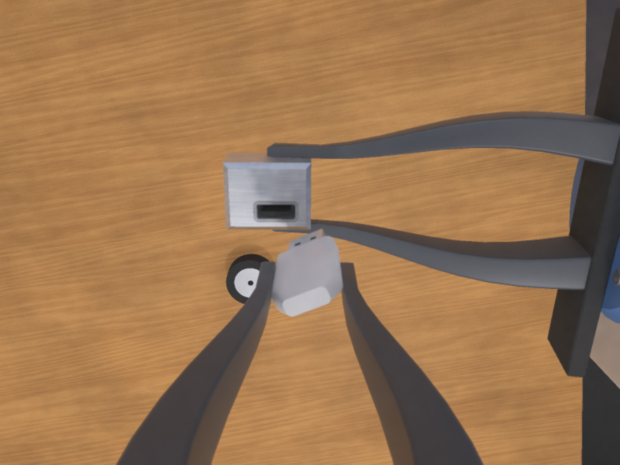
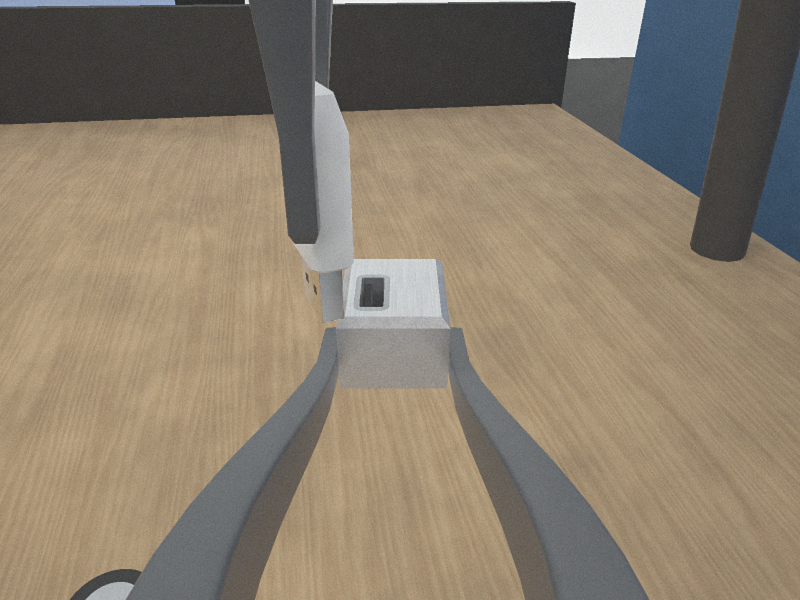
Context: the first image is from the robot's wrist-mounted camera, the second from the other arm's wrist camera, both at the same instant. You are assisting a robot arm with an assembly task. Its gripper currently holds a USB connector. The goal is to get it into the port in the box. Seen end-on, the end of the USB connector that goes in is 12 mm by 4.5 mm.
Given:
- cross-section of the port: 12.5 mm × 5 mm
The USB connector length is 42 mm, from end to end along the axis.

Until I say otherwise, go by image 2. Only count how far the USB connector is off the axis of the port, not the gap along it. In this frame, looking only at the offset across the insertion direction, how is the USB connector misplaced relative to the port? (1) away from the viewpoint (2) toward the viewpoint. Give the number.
2
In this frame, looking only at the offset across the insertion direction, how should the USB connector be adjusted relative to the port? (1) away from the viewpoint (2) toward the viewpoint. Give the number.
1
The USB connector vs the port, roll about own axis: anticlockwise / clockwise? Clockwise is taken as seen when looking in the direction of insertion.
anticlockwise
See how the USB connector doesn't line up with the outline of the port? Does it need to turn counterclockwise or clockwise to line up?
clockwise
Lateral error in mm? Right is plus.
-10.0 mm
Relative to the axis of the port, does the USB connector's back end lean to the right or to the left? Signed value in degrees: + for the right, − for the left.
0.1
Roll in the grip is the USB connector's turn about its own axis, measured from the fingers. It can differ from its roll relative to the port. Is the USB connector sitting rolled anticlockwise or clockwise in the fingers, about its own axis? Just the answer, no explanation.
anticlockwise
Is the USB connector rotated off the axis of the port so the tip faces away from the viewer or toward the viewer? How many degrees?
toward, 1.3°
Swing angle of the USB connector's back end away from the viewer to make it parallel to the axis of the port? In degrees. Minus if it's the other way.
-1.3
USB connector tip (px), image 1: (308,240)
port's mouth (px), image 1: (275,211)
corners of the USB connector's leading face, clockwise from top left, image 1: (288,241), (322,228), (327,239), (294,252)
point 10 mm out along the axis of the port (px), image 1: (274,221)
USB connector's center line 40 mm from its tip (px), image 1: (306,298)
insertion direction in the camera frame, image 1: [-0.01, -0.36, 0.93]
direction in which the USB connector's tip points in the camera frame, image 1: [0.01, -0.36, 0.93]
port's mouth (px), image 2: (372,291)
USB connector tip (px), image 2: (324,306)
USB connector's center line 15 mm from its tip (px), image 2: (319,236)
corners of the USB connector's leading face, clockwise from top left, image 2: (304,295), (325,291), (345,318), (322,323)
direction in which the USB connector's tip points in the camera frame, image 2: [0.00, 0.87, 0.50]
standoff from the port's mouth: 2.8 mm
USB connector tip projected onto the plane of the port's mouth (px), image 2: (325,318)
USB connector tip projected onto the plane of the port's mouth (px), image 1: (308,237)
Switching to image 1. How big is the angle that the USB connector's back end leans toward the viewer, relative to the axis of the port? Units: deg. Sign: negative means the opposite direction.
0.0
